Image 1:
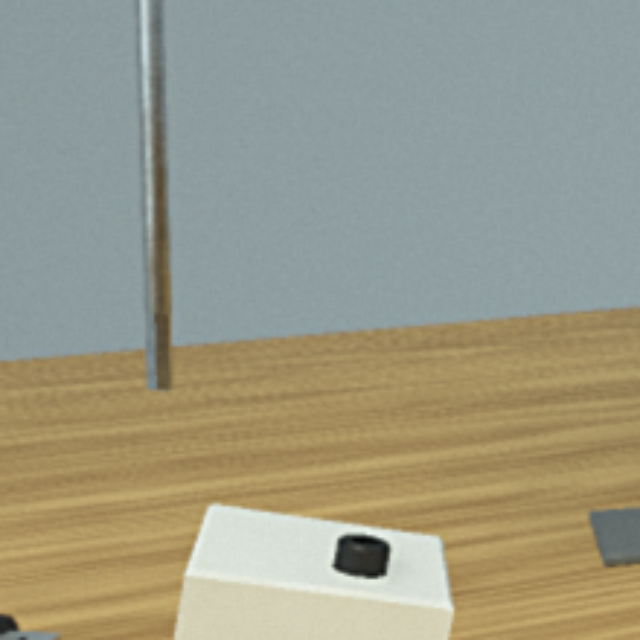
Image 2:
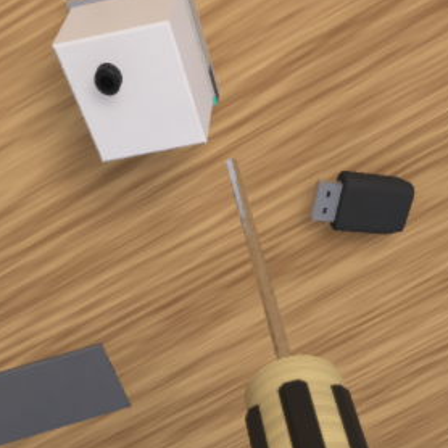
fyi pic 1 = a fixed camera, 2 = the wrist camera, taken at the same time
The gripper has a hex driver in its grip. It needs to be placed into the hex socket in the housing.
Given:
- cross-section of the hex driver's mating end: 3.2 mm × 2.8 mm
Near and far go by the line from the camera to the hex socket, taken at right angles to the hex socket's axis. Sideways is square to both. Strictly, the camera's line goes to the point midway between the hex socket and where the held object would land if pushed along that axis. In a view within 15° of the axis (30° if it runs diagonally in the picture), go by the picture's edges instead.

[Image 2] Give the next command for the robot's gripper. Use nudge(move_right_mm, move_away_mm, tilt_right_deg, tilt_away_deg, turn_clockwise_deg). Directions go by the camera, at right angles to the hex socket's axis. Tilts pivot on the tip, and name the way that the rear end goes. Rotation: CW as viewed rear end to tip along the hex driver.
nudge(-34.4, -3.5, -12, 1, -9)
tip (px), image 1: [160, 390]
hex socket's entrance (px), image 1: [365, 540]
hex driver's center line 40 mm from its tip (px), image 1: [151, 76]
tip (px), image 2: [231, 163]
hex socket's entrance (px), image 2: [106, 82]
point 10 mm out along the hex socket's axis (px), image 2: [100, 100]
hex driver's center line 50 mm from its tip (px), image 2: [264, 283]
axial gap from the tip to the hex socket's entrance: 10.3 mm
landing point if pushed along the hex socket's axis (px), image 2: [233, 144]
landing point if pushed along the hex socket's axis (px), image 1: [147, 465]

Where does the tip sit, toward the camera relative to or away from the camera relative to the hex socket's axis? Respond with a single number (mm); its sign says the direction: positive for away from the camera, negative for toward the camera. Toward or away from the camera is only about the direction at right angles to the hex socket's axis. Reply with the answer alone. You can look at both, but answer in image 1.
21.7
